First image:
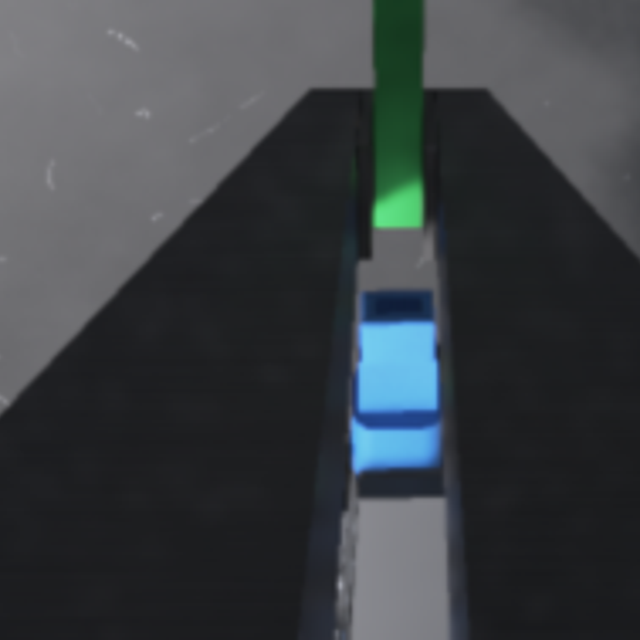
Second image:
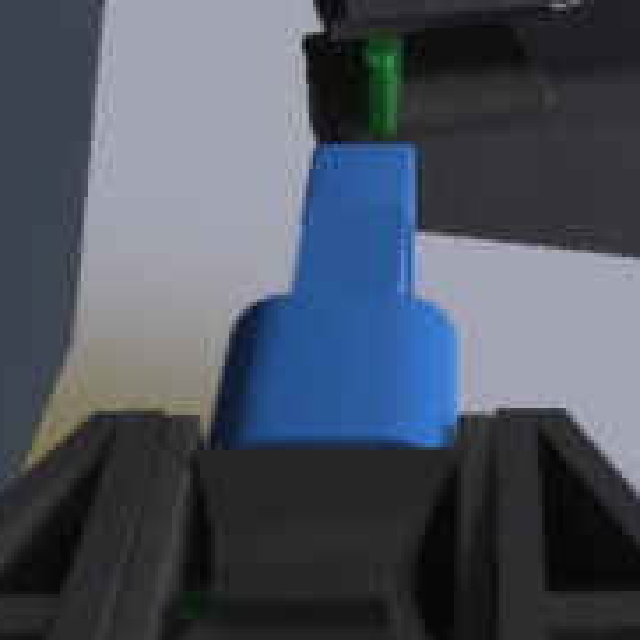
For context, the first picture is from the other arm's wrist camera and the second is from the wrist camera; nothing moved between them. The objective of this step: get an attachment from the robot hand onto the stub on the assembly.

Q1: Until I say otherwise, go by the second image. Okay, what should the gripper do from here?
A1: It's lined up and straight, so push it straight on.
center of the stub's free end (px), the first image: [398, 224]
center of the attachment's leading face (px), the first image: [397, 306]
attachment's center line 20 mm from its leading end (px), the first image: [397, 397]
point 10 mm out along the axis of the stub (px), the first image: [397, 275]
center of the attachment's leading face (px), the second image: [365, 216]
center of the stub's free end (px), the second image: [378, 98]
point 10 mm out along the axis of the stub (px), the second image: [370, 167]
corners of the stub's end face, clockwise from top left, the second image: [365, 60], [390, 60], [391, 135], [366, 135]
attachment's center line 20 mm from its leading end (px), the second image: [343, 413]
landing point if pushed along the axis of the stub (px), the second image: [378, 98]
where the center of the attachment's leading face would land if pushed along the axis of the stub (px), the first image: [398, 224]
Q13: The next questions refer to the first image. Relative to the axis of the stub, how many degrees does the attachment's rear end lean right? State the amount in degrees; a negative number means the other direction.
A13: 0
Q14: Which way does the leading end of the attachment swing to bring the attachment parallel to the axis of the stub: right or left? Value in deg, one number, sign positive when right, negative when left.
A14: 0
